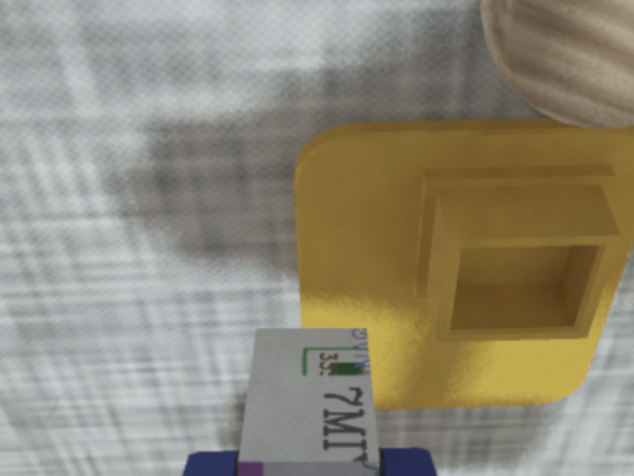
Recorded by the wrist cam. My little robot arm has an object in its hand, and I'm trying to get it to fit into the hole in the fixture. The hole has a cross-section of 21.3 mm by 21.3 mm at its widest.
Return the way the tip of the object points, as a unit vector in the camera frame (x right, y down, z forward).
[-0.01, -0.30, 0.95]

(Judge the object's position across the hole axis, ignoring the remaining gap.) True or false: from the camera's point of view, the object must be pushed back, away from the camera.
False

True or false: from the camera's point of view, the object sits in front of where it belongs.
False

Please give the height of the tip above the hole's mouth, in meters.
0.0098

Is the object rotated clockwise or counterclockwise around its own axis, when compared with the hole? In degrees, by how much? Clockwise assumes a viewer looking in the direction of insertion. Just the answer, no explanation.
1° clockwise

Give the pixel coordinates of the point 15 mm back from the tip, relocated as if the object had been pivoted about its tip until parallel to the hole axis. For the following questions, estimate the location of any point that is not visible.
(312, 469)

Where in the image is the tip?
(311, 374)

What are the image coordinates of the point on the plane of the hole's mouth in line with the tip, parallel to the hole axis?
(311, 321)

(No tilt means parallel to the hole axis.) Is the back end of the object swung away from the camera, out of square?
No

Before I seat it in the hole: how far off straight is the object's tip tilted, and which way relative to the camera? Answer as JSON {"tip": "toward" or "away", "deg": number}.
{"tip": "away", "deg": 21}

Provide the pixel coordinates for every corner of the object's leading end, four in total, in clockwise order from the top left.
(256, 327), (366, 327), (364, 419), (258, 419)

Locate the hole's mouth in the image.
(521, 292)

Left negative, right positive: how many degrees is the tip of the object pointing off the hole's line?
-2°

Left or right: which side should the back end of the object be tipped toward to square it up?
Left
